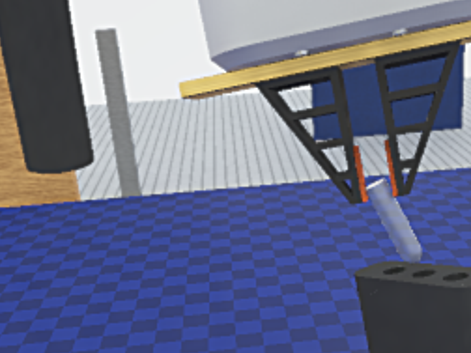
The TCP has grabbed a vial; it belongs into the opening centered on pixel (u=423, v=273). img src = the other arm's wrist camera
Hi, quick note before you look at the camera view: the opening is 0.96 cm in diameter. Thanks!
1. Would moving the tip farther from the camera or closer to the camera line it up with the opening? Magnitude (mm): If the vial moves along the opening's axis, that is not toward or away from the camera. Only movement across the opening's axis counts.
Hard to tell from this view: probably between 8.0 mm closer and 4.0 mm farther. A closer look or another angle would help.

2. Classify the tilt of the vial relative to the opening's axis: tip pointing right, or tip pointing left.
right

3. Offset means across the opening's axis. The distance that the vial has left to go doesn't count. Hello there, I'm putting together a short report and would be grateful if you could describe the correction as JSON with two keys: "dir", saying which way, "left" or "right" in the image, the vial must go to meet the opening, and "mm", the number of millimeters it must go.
{"dir": "right", "mm": 2.1}
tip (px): (416, 262)
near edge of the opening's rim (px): (424, 276)
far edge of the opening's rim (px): (423, 270)
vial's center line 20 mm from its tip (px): (392, 217)
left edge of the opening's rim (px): (411, 275)
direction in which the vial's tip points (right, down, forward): [0.48, 0.85, 0.19]
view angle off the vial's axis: 75°
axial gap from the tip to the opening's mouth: 3.7 mm
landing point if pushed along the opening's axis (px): (417, 270)
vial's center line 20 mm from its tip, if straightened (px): (407, 212)
